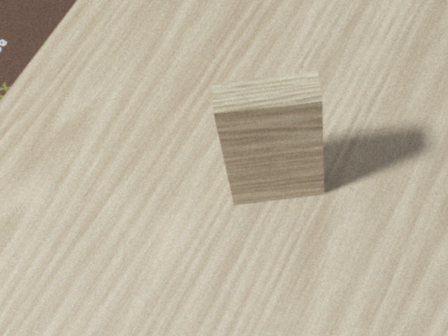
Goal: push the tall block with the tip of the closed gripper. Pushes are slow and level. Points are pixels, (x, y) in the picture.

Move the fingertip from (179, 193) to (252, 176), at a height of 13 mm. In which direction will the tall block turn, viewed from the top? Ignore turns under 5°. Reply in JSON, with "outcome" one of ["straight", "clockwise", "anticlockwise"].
{"outcome": "straight"}
